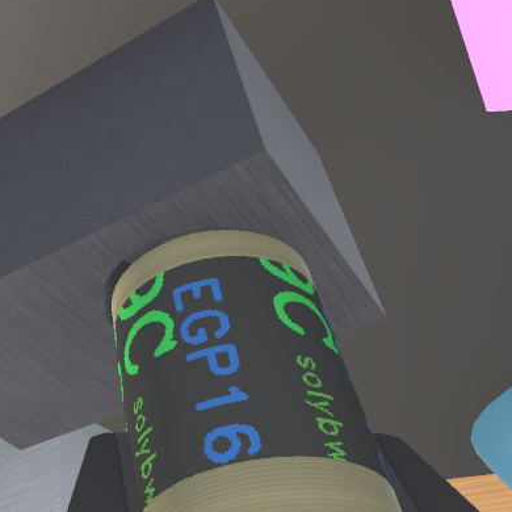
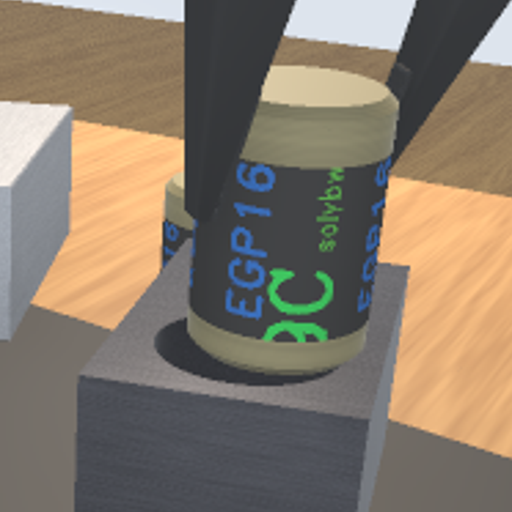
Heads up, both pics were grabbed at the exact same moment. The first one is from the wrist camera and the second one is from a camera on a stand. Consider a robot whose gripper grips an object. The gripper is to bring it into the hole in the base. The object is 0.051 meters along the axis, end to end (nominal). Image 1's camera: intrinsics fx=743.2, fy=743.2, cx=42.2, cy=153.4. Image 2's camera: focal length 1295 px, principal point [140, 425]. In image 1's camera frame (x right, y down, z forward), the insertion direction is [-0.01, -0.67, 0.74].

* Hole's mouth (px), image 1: [202, 296]
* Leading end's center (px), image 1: [207, 289]
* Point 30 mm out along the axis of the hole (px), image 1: [233, 448]
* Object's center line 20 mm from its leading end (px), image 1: [231, 388]
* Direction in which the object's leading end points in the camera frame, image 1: [-0.03, -0.65, 0.76]
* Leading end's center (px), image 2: [274, 340]
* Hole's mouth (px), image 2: [248, 346]
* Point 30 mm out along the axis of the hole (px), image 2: [261, 203]
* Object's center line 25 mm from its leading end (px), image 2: [287, 220]
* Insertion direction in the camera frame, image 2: [-0.05, 0.90, 0.44]
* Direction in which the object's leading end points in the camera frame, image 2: [-0.05, 0.88, 0.47]
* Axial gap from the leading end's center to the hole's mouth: 3.6 mm
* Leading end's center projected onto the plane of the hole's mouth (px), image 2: [273, 357]
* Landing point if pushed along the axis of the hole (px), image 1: [204, 274]

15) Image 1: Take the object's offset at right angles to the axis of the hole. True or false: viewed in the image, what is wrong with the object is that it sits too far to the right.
True

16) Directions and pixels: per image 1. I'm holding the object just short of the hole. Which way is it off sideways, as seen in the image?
Right.

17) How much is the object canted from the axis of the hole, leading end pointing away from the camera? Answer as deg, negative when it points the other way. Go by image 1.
1

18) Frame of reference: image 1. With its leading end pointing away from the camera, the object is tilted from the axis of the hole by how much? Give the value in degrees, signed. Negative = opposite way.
1

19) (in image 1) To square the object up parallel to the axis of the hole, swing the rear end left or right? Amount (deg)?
1 deg left

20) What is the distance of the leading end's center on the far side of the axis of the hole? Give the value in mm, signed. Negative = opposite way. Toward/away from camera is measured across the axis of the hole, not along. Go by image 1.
-6.5

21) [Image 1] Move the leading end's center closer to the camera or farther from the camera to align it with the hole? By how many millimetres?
6.5 mm farther

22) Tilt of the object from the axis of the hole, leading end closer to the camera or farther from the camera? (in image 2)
Farther

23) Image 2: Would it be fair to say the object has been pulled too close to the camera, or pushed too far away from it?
pulled

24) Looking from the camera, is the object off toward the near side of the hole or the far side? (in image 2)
Near side

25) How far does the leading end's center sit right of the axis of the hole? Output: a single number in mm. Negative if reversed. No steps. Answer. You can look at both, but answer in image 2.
5.1

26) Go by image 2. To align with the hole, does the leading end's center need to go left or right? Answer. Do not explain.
Left
